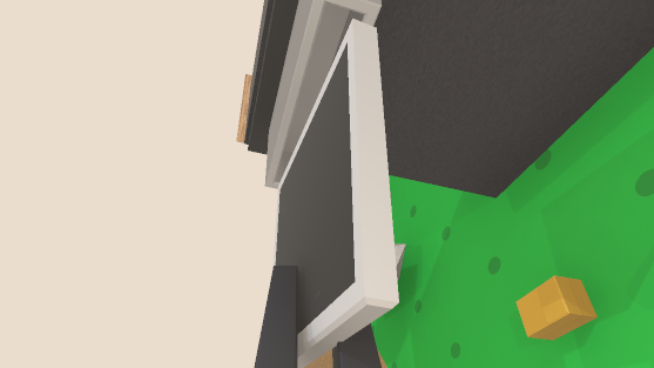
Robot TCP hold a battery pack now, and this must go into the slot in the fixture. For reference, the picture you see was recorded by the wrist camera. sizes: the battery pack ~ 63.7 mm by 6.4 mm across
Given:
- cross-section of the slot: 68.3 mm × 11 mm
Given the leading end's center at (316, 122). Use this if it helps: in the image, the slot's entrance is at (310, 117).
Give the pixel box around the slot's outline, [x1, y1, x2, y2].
[274, 3, 364, 188]

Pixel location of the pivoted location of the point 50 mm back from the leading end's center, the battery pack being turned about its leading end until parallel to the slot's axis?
(317, 259)

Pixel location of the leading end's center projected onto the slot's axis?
(310, 142)

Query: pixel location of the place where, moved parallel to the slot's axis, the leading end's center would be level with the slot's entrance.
(316, 96)

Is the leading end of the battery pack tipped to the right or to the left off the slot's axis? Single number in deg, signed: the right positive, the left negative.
1

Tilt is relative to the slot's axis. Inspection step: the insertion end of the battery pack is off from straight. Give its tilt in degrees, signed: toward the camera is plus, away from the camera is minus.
3°

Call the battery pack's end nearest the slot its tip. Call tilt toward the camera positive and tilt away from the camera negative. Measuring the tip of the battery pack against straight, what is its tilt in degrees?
+3°

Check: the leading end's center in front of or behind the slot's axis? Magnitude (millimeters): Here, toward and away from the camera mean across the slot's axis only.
in front, 7.7 mm

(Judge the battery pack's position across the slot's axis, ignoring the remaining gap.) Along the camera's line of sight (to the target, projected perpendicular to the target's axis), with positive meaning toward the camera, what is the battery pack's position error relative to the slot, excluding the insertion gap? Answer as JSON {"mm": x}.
{"mm": 7.7}

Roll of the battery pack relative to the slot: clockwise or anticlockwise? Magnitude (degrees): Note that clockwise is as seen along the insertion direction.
clockwise, 4°

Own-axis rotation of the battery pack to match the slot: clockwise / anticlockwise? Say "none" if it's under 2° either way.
anticlockwise

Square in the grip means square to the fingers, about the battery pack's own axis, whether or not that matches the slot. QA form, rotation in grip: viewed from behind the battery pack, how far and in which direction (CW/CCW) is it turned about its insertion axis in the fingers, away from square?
19° CW

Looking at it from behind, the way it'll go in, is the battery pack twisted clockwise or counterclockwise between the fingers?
clockwise

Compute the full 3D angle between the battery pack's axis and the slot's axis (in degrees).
3°
